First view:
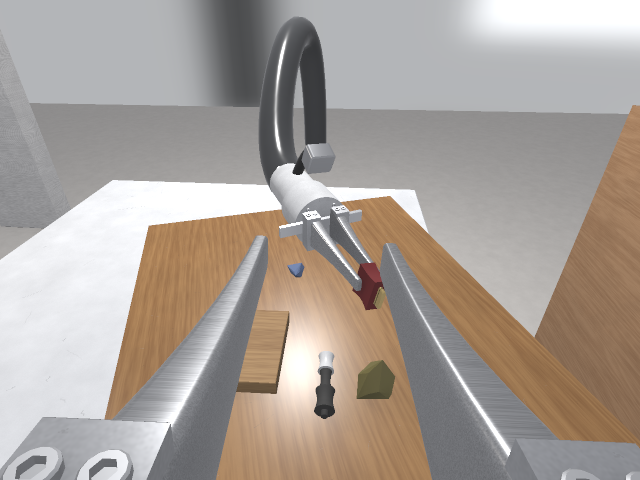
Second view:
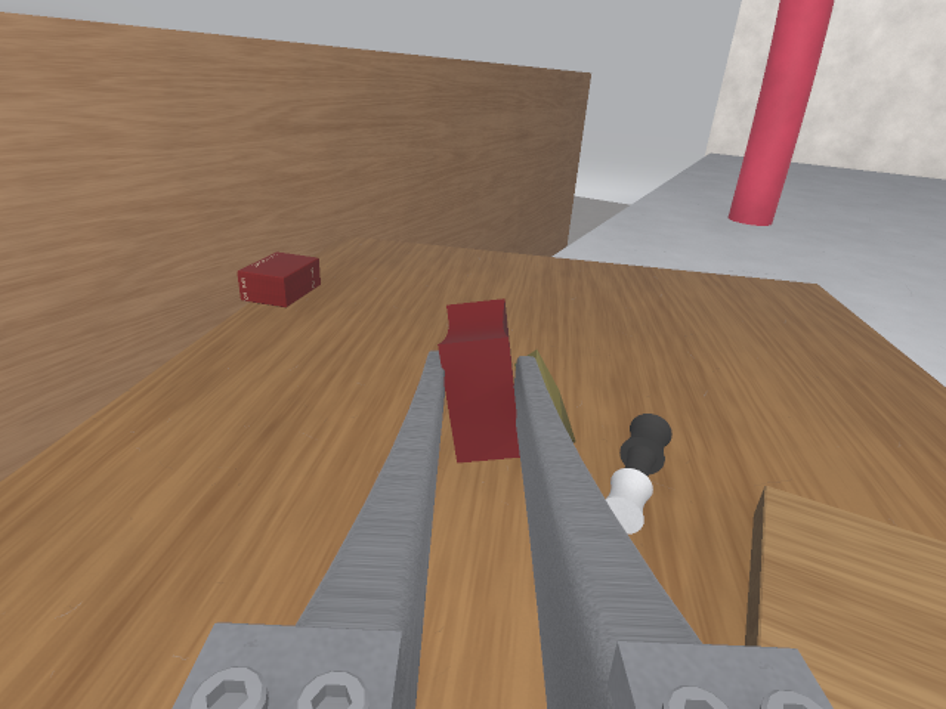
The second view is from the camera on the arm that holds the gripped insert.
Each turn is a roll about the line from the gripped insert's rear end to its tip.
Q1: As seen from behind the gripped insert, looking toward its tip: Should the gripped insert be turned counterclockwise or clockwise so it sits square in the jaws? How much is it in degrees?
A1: 11° clockwise
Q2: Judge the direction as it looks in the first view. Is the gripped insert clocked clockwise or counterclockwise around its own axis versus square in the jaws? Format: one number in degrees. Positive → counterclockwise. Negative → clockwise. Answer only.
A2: -11
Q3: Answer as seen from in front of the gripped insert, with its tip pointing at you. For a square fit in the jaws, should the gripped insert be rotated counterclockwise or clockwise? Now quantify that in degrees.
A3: 11° counterclockwise
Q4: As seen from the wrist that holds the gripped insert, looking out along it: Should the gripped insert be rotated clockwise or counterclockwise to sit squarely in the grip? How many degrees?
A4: 11° clockwise
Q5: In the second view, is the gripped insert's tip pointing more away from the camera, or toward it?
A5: away
